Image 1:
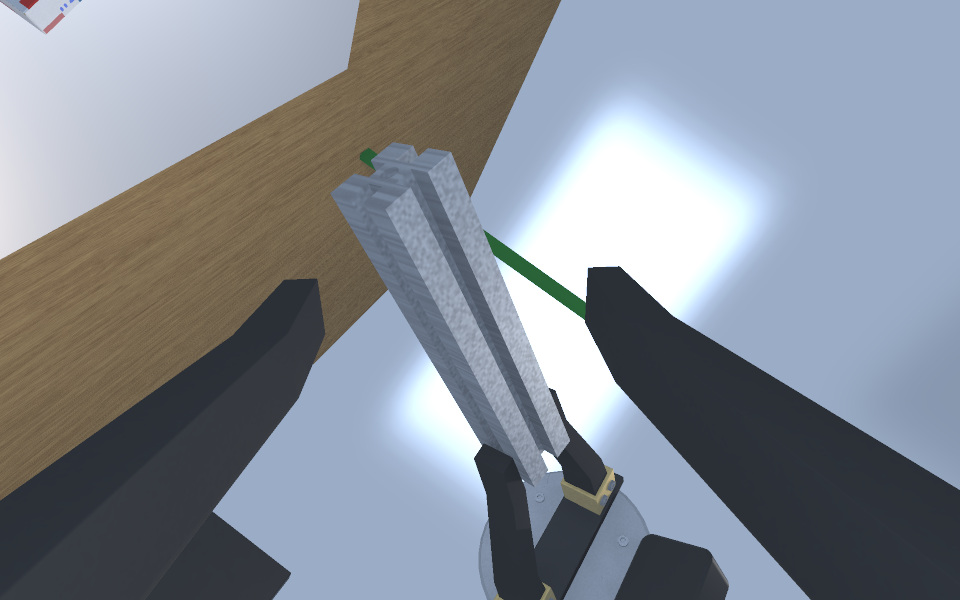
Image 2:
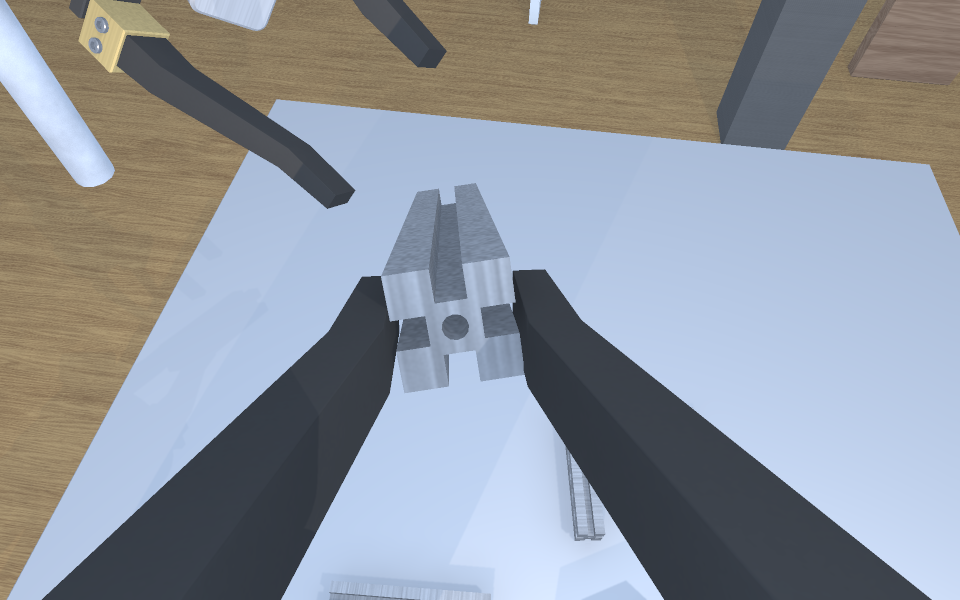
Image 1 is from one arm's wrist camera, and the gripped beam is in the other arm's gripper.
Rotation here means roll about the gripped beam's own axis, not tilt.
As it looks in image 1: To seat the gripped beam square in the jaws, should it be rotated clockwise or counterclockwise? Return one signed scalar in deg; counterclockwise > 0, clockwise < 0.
7

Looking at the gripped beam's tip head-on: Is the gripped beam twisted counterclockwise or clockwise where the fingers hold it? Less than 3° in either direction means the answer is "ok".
clockwise
